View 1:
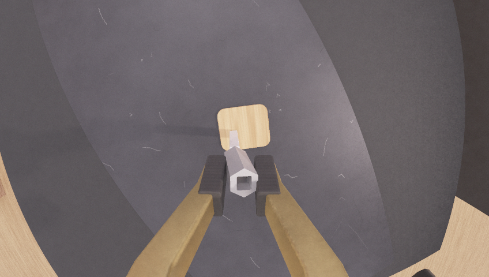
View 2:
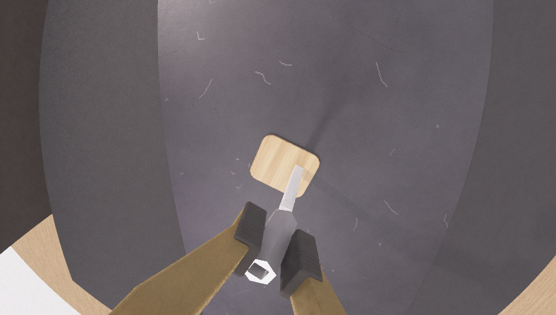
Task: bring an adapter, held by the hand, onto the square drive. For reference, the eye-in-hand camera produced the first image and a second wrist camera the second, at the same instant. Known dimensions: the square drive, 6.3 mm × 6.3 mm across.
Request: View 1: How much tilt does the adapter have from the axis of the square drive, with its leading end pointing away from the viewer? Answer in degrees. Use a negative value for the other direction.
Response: -1
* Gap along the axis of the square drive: 7.4 mm
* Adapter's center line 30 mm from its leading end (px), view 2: (264, 259)
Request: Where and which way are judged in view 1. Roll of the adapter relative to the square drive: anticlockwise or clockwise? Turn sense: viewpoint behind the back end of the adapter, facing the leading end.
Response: Clockwise
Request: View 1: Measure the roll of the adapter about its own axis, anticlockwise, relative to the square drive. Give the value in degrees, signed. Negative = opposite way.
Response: -7
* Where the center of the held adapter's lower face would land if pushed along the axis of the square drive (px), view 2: (285, 212)
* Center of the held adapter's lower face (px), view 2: (283, 220)
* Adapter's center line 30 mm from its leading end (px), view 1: (241, 176)
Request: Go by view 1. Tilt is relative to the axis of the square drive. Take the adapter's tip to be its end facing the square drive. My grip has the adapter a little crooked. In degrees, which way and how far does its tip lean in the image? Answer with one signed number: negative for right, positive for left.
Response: 5°
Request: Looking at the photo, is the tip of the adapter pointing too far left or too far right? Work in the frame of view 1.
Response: It's pointing too far left.
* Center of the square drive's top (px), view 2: (284, 213)
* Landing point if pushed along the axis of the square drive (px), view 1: (234, 153)
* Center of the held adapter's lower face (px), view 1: (234, 157)
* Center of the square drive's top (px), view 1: (235, 151)
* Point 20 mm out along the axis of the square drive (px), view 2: (276, 237)
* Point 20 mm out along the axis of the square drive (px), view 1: (235, 162)
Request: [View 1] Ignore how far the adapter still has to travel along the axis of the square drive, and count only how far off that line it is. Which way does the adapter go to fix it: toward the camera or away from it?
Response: Toward the camera, 1.2 mm.
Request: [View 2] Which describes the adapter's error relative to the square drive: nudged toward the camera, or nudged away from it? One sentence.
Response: It's nudged toward the camera.
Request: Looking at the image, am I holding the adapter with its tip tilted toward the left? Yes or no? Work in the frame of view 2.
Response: No
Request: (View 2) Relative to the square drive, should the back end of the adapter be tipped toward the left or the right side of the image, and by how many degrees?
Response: Toward the right side, 5 degrees
